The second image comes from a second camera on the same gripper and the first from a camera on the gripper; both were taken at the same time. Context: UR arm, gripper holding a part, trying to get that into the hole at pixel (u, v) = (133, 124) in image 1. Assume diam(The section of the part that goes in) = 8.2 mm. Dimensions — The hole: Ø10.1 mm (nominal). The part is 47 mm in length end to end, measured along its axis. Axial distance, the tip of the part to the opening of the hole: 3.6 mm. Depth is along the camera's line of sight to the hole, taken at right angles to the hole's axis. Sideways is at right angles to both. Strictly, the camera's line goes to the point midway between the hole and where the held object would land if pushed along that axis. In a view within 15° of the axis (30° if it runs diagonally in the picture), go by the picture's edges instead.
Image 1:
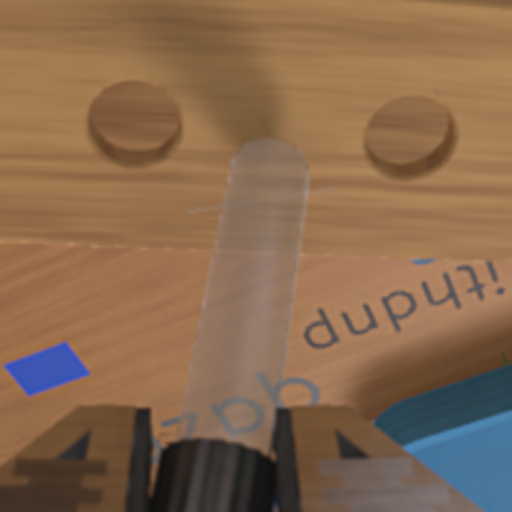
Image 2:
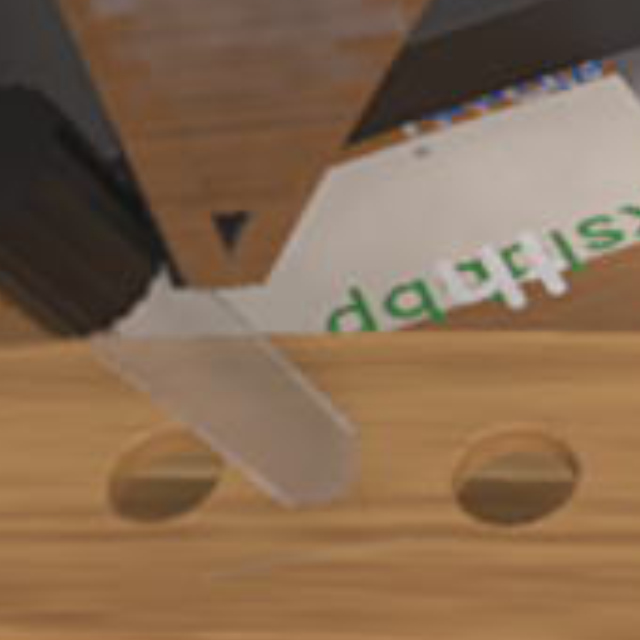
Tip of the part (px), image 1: (271, 163)
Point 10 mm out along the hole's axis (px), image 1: (126, 172)
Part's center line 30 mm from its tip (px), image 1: (228, 419)
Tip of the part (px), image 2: (315, 462)
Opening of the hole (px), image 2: (163, 472)
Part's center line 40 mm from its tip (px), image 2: (47, 222)
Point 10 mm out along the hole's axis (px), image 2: (128, 393)
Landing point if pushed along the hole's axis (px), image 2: (324, 490)
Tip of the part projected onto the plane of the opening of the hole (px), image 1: (269, 147)

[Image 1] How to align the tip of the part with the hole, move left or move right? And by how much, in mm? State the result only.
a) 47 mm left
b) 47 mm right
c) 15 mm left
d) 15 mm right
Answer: c

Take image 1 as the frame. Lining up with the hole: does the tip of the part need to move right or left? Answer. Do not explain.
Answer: Left

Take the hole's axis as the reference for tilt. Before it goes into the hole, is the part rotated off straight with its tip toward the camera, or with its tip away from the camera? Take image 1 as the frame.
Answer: It's rotated with its tip toward the camera.

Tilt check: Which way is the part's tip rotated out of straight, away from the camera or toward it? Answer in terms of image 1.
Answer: The tip is rotated 18° toward the camera.

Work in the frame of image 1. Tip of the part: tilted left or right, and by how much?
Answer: Right by 9°

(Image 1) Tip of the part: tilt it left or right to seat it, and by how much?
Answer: Left by 9°

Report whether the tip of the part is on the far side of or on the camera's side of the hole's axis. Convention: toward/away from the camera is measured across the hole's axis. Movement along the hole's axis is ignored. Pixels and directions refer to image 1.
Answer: Far side

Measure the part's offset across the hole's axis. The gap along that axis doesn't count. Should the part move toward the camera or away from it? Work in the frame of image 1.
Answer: toward

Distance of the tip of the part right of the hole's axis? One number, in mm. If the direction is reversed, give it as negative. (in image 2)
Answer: +12

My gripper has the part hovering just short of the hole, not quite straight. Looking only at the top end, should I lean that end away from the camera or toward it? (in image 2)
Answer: Away from the camera.
